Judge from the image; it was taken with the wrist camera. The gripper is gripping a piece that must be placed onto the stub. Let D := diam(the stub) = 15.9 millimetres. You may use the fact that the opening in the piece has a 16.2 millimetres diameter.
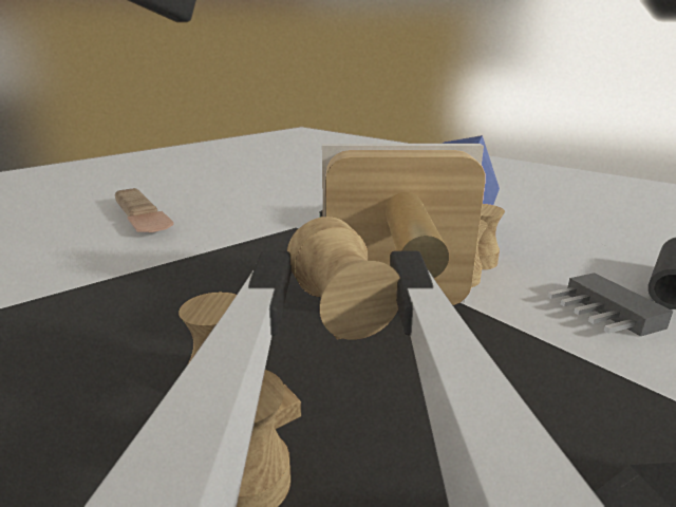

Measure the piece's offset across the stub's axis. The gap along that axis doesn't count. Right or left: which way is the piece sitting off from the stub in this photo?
left

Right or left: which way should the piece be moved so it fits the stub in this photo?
right

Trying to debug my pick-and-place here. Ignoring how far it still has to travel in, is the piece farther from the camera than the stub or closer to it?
Closer

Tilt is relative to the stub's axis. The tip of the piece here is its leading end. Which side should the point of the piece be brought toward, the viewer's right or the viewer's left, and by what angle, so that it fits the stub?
The viewer's right, 19°

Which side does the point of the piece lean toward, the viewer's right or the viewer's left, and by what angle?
The viewer's left, 19°

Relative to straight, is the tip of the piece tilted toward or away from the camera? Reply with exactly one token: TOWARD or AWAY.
TOWARD

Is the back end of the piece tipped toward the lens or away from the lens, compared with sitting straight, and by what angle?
Away from the lens, 6°
